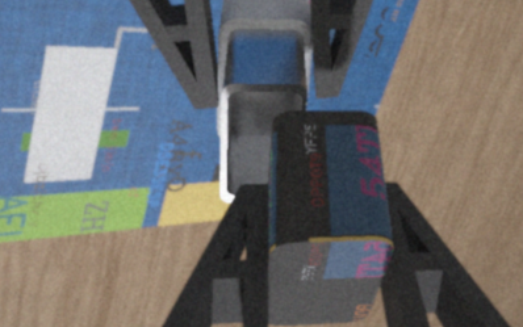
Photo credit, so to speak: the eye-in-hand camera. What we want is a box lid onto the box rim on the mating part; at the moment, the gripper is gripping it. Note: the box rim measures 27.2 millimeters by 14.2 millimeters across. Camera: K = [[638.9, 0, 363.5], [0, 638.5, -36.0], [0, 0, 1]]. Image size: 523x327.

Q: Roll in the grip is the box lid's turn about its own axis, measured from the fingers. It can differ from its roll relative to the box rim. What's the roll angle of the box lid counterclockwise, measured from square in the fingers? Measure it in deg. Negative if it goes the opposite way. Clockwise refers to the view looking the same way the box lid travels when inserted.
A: 0.0

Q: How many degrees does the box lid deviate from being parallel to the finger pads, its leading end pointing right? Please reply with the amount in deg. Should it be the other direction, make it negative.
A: 0.2

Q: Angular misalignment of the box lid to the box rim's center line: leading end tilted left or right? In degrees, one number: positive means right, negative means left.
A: 1.4

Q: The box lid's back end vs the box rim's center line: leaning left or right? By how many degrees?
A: 1.4° left

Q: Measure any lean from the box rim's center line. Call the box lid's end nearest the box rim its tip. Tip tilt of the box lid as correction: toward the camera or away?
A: As correction, the tip should be tilted 14.9° away from the camera.

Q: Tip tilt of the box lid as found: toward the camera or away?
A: As found, the tip is tilted 14.9° toward the camera.

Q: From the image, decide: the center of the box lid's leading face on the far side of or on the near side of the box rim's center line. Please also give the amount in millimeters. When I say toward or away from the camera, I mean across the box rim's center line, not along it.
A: 0.4 mm to the far side

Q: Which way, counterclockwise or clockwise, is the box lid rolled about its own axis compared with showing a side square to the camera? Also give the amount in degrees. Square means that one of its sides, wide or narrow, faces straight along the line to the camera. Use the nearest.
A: 6.5° clockwise

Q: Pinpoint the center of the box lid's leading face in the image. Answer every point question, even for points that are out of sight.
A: [318, 160]

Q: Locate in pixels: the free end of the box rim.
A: [262, 146]

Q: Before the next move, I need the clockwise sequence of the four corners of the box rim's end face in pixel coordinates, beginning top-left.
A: [222, 83], [308, 84], [298, 201], [220, 202]

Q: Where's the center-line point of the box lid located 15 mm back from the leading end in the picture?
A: [322, 247]

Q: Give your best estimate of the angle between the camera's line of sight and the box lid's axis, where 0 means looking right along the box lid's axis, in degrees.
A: 59.3

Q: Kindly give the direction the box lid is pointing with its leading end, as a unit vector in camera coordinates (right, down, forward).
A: [-0.09, -0.67, 0.74]

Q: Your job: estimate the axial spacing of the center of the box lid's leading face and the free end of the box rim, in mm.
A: 3.9

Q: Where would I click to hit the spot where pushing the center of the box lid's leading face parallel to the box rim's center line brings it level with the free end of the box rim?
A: [317, 144]

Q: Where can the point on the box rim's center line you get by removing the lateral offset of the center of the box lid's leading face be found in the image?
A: [262, 162]

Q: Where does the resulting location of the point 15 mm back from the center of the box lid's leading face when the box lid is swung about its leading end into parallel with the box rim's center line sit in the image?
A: [325, 232]
